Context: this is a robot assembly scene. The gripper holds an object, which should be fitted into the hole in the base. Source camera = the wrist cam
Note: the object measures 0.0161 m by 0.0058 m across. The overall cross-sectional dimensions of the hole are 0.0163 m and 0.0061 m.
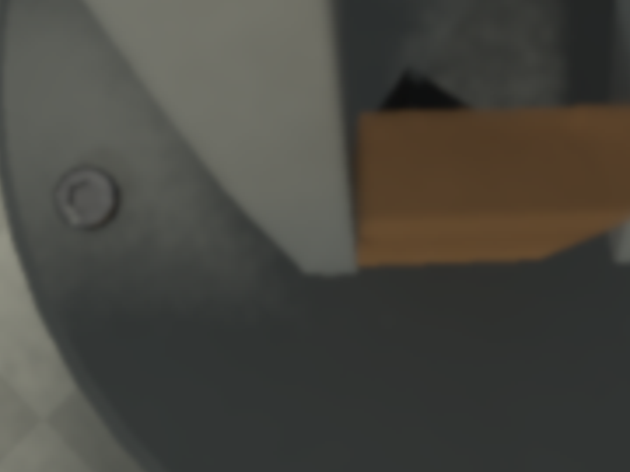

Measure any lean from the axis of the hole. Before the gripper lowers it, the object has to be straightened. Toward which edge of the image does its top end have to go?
Left
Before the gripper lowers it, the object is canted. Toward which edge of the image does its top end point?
Right
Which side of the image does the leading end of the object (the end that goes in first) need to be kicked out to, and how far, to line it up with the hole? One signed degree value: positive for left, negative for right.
-2.3°
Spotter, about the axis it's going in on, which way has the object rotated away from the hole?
Counterclockwise
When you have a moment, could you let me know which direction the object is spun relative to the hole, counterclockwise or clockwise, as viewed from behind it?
Counterclockwise
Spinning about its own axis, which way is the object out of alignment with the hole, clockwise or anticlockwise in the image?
It's out anticlockwise.
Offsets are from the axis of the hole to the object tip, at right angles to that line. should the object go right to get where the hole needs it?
yes
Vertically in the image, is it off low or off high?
Low
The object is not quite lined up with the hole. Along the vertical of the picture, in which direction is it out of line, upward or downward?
Downward
